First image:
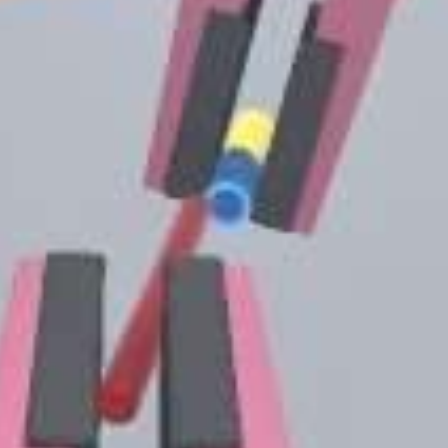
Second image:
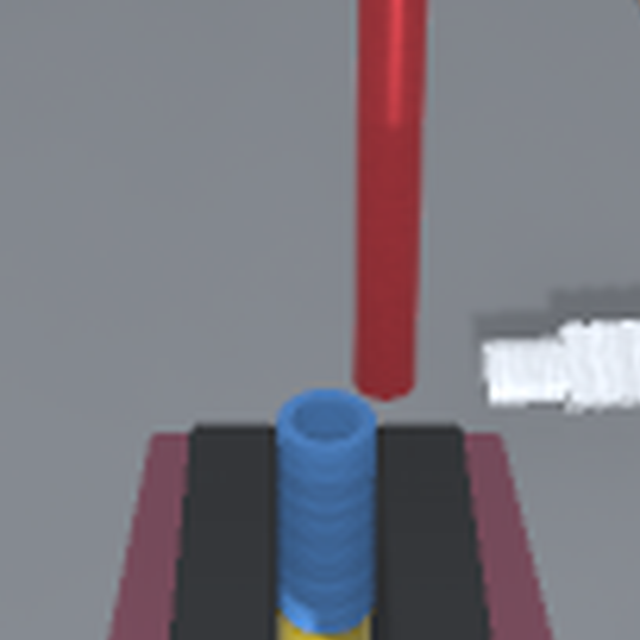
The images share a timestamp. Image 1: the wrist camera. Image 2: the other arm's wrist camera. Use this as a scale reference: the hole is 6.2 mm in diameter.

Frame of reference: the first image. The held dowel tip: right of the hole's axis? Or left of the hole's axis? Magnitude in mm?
5.0 mm left
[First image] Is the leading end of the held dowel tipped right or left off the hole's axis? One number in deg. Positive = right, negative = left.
0
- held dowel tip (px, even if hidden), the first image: (195, 208)
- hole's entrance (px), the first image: (226, 205)
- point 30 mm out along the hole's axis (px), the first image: (204, 269)
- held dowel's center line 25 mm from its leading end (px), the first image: (174, 261)
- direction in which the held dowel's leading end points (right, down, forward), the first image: [0.19, -0.20, 0.96]
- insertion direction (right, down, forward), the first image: [0.19, -0.20, 0.96]
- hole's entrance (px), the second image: (326, 419)
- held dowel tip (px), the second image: (384, 386)
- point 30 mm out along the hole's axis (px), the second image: (329, 122)
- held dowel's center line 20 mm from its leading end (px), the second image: (388, 192)
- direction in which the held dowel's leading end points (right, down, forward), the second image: [0.00, 0.89, 0.46]
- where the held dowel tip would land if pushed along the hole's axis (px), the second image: (383, 410)
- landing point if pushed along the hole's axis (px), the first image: (198, 203)
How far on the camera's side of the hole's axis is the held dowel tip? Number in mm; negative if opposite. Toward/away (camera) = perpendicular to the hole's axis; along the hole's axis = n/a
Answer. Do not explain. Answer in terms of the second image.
-1.4
